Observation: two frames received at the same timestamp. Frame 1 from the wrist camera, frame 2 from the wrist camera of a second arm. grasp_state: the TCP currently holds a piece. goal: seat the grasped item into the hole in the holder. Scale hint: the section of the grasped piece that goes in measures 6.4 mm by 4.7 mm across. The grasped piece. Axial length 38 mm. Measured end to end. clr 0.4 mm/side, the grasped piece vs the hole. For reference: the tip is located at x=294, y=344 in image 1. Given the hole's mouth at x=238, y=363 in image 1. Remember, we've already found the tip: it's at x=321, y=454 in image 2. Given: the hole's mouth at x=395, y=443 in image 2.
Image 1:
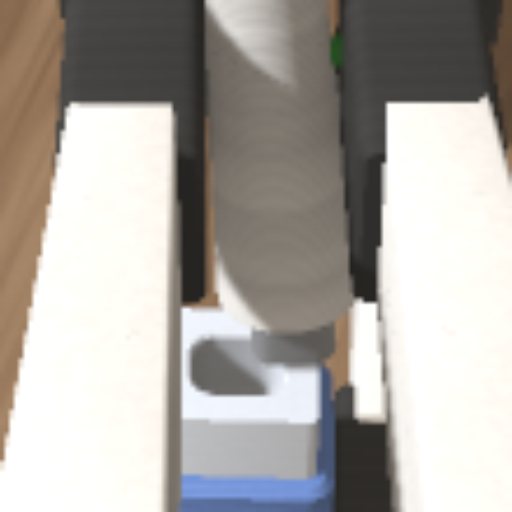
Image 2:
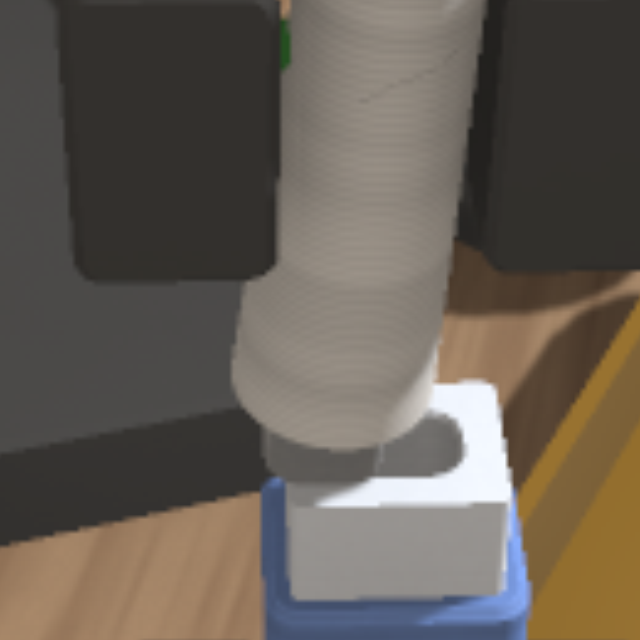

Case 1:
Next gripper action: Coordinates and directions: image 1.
Swing the piece's rear end 6° right and 7° toward the camera, pivoting on its tip. Move the piece 4 mm left and 2 mm toward the camera. Then guide it straight in.

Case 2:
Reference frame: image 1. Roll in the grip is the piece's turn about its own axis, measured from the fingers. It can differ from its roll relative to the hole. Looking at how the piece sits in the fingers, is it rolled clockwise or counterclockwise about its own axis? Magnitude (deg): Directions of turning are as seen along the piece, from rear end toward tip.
0°

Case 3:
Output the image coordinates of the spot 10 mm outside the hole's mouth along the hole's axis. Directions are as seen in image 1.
x=240, y=277

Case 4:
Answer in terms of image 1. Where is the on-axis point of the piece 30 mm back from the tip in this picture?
x=266, y=24

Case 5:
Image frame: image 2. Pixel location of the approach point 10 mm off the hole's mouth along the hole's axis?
x=399, y=297

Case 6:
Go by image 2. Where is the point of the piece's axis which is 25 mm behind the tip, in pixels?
x=375, y=90

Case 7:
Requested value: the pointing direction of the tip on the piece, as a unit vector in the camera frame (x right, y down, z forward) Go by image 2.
[-0.11, 0.61, 0.79]

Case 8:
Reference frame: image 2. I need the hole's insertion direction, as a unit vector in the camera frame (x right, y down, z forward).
[-0.01, 0.71, 0.71]

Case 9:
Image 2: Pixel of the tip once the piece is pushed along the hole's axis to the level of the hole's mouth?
x=321, y=463

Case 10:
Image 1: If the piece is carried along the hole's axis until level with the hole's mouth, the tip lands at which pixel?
x=294, y=349

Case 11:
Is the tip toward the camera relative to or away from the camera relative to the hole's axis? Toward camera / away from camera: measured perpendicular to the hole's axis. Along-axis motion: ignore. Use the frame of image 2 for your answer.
Toward

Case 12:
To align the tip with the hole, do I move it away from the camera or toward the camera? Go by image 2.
Away
